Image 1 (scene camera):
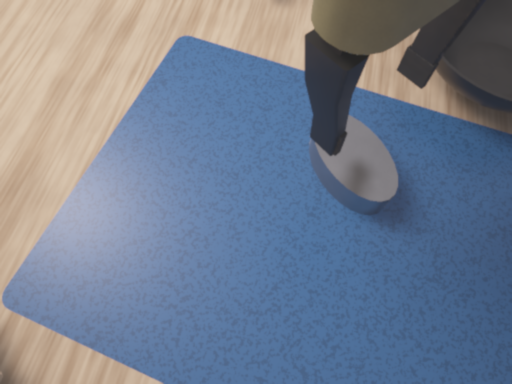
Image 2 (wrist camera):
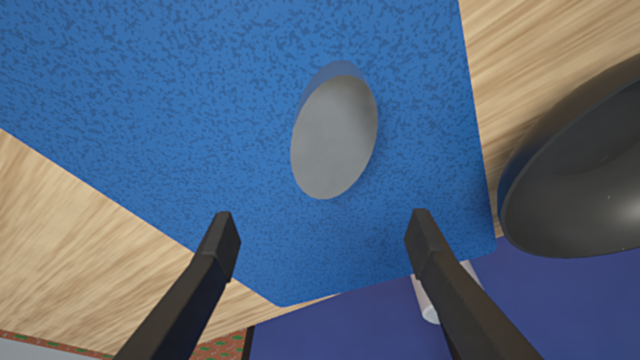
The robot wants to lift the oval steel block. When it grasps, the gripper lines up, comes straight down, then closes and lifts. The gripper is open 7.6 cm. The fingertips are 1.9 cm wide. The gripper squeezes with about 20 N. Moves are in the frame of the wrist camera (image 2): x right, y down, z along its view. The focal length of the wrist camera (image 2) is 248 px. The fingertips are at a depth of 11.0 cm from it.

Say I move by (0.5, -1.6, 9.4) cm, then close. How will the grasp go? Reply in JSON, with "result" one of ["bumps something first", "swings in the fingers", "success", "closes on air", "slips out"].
{"result": "slips out"}

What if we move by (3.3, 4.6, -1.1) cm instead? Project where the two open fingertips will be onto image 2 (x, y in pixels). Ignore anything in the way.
(309, 347) and (498, 344)

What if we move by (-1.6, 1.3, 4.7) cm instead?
(235, 233) and (355, 231)

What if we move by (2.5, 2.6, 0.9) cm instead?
(295, 276) and (452, 274)

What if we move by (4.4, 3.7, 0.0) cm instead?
(334, 310) and (505, 307)

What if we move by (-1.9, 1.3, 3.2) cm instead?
(223, 238) and (355, 236)

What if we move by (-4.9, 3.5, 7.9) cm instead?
(206, 253) and (306, 251)

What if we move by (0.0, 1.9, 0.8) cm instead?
(242, 264) and (401, 262)

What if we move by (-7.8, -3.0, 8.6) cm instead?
(174, 168) and (270, 166)
